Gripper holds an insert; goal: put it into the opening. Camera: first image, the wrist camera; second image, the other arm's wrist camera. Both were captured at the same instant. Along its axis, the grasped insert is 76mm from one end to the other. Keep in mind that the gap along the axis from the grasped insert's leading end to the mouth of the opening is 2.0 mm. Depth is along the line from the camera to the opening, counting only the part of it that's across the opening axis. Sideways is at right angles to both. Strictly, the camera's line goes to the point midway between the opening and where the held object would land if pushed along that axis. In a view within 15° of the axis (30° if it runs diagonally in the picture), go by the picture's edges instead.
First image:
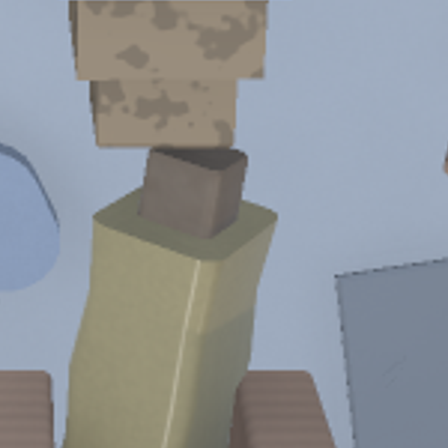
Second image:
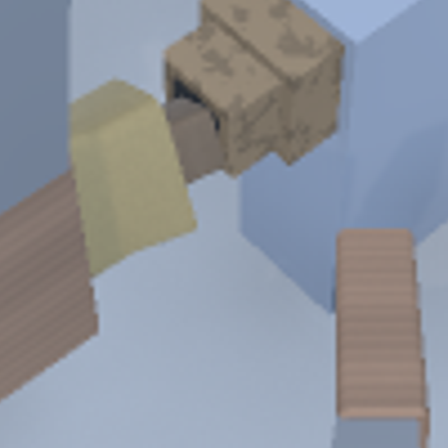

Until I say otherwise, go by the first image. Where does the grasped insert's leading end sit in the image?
(199, 151)

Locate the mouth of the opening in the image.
(158, 121)

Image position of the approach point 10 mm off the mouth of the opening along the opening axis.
(155, 214)

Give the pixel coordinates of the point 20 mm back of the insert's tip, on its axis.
(165, 340)

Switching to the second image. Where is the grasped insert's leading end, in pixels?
(203, 131)

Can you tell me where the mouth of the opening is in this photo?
(196, 117)

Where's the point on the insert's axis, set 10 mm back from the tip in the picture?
(129, 165)

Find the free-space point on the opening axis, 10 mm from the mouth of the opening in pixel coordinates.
(130, 161)

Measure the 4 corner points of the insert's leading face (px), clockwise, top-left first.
(179, 94), (211, 108), (228, 169), (195, 153)

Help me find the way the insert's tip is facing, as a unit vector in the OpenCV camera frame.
[0.80, -0.31, 0.51]

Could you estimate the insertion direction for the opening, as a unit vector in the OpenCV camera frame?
[0.72, -0.44, 0.54]

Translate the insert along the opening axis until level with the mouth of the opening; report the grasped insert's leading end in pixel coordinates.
(216, 122)

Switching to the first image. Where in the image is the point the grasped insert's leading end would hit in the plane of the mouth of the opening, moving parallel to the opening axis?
(200, 132)

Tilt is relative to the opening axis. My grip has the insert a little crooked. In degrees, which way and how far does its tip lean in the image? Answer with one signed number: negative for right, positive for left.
-7°

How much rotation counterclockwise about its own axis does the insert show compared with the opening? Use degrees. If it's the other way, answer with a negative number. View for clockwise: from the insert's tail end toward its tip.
+32

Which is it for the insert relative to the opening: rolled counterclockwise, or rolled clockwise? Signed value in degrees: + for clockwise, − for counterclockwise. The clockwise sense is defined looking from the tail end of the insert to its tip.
-32

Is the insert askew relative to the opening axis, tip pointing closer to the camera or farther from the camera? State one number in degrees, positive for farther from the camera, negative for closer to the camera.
+5

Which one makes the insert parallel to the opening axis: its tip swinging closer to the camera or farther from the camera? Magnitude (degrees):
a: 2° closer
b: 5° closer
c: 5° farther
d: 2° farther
b

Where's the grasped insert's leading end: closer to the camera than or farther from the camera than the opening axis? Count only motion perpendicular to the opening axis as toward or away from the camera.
closer

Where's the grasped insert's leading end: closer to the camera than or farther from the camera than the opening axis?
closer

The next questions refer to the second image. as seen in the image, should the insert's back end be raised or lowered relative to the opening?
it should be lowered.

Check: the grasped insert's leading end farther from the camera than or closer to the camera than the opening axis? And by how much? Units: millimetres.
4.1 mm closer
